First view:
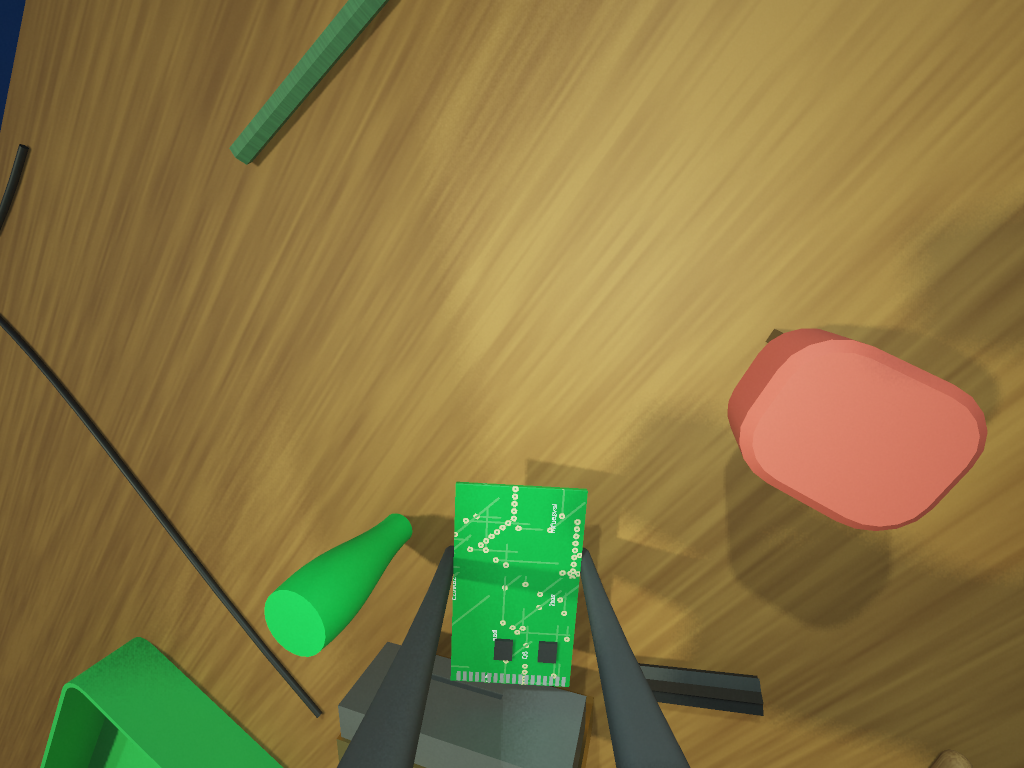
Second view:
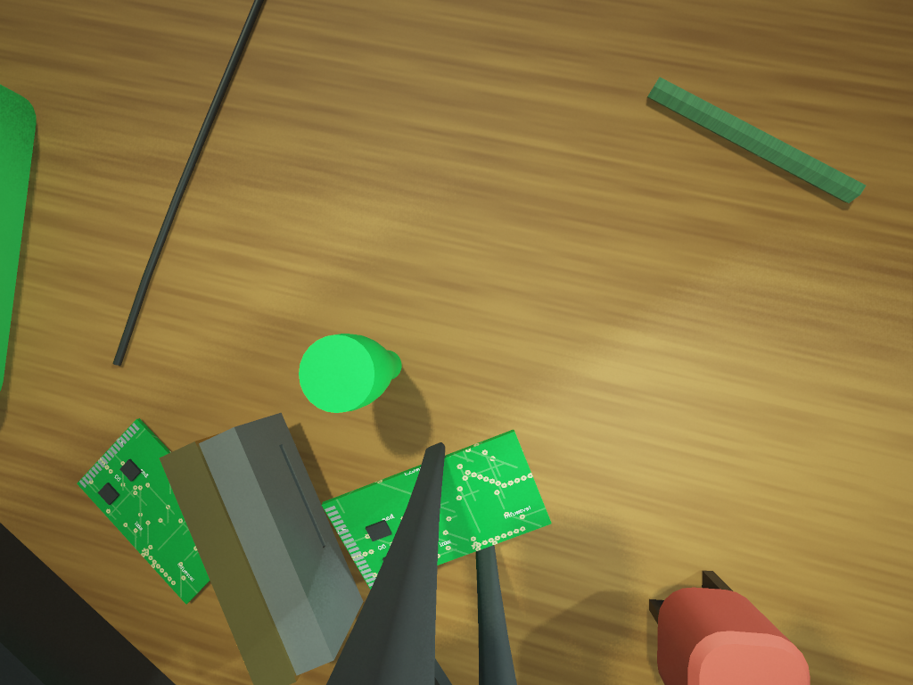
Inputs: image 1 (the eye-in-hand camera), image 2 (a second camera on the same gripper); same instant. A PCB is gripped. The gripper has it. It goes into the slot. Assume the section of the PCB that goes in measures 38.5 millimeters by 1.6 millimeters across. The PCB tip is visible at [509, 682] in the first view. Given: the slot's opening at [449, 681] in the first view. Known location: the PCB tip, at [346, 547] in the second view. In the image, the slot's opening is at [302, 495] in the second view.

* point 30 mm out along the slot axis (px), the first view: [446, 606]
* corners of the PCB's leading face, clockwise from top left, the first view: [451, 676], [568, 683], [568, 687], [450, 680]
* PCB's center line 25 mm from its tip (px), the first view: [513, 616]
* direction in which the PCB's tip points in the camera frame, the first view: [-0.05, 0.97, 0.23]
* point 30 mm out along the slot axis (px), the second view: [377, 461]
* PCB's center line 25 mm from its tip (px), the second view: [412, 522]
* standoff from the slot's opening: 7.8 mm
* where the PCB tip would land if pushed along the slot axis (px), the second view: [327, 555]
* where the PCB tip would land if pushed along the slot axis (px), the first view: [509, 701]
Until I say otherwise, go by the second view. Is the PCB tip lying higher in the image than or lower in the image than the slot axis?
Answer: lower
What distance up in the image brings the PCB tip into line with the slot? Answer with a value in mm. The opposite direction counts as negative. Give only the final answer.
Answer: 22.2
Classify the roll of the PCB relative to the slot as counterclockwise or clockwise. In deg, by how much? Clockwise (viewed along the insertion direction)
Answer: 17° counterclockwise
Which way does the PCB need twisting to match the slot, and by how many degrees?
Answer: Clockwise, 17°
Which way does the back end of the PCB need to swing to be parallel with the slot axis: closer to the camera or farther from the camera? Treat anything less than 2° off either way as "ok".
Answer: ok
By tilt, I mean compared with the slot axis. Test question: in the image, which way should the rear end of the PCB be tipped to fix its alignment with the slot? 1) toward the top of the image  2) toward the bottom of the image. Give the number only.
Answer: 1
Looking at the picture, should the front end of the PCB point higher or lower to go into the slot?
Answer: lower
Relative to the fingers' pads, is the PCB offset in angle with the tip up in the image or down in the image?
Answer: up
